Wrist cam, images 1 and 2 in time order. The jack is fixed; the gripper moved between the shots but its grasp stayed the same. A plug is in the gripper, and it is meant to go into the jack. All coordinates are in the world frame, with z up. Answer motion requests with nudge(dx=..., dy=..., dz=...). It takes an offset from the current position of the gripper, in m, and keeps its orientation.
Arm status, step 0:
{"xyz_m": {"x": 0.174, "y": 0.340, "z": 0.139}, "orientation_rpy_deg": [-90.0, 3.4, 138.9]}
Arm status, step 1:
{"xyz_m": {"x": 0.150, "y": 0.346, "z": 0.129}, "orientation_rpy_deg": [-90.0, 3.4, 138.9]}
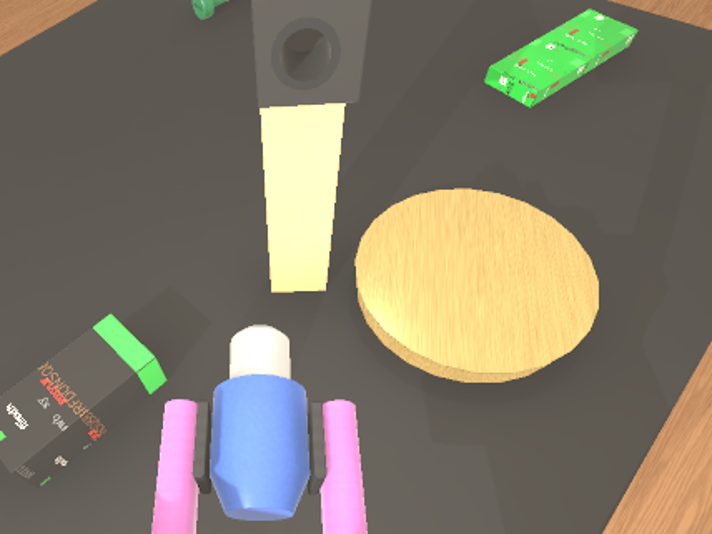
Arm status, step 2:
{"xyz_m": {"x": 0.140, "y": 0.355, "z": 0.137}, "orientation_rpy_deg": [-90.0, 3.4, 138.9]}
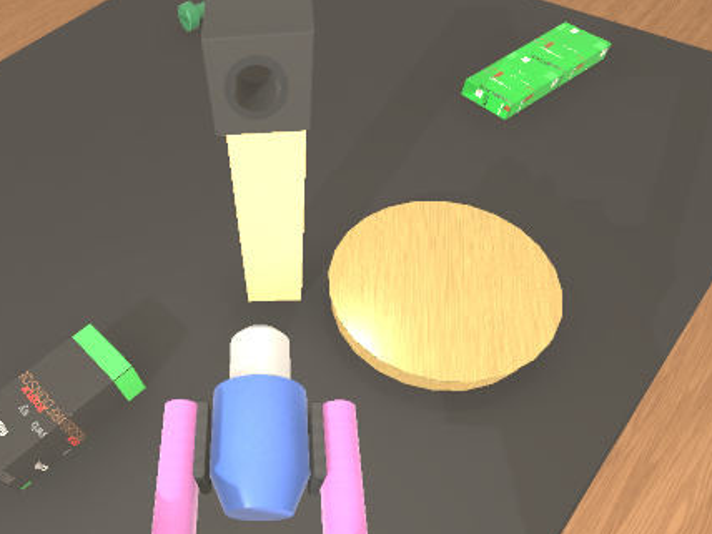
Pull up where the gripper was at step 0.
{"x": 0.174, "y": 0.340, "z": 0.139}
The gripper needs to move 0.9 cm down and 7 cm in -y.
nudge(dx=0.000, dy=-0.070, dz=-0.009)
